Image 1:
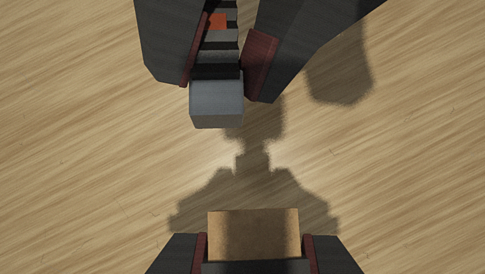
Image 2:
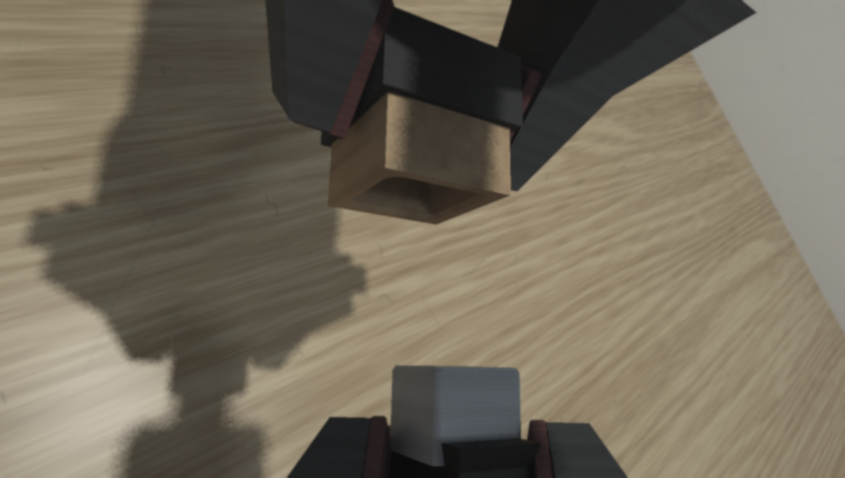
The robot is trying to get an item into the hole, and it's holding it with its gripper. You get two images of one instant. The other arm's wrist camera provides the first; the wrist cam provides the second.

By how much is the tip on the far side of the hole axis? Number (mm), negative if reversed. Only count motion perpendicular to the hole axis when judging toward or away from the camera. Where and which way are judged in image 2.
6
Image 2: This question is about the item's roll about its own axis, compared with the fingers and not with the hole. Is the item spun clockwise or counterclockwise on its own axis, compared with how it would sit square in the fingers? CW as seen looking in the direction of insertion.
clockwise
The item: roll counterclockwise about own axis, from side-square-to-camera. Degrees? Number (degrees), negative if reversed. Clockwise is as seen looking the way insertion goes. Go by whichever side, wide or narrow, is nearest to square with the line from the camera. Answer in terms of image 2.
-32
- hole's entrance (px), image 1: (251, 209)
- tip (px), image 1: (217, 122)
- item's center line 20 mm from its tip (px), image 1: (216, 61)
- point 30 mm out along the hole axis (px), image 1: (246, 107)
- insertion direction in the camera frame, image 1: [0.04, 0.97, -0.22]
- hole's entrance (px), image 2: (415, 201)
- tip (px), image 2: (453, 366)
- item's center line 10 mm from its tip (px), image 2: (453, 431)
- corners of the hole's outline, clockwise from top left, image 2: (349, 204), (393, 177), (485, 196), (431, 219)
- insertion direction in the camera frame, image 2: [0.02, -0.97, 0.23]
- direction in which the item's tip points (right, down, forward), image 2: [0.02, -0.97, 0.23]
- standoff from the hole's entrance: 26 mm
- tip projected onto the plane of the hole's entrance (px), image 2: (454, 212)
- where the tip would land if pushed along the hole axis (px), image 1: (219, 210)
